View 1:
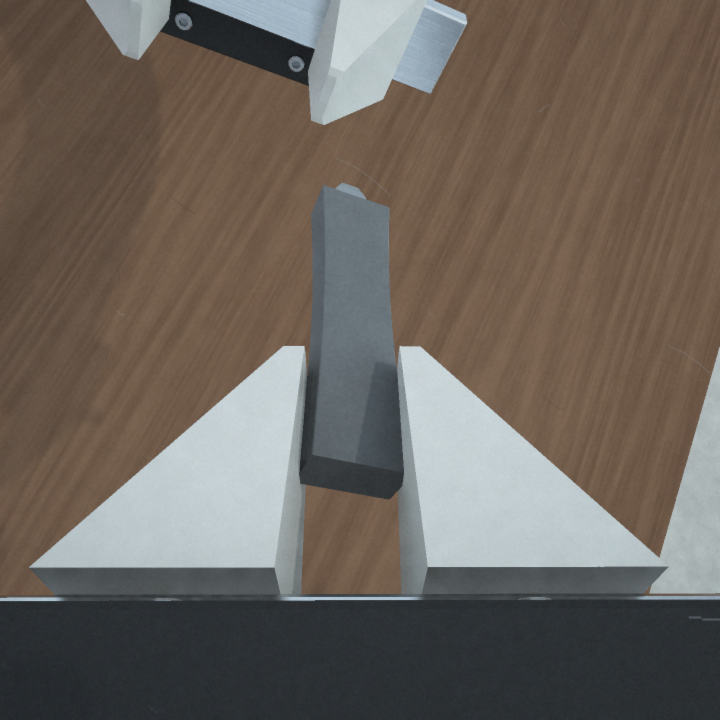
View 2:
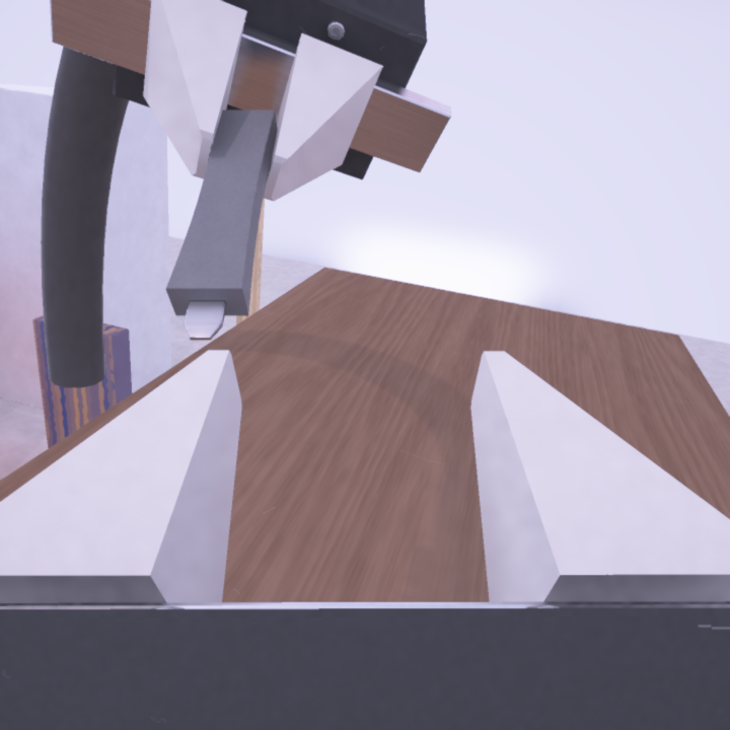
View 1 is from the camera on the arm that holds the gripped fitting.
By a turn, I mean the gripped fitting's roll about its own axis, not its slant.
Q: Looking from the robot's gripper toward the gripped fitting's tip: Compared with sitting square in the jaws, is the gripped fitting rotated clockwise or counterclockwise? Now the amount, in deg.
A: clockwise, 21.5°
